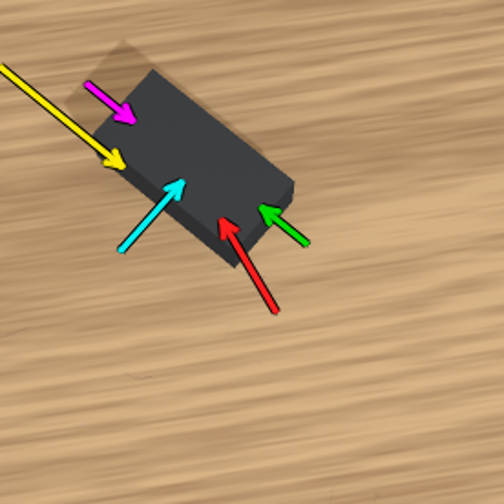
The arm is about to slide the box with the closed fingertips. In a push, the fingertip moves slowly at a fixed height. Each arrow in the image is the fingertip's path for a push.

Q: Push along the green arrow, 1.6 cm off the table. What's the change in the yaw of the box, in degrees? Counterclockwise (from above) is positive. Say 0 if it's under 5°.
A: 0
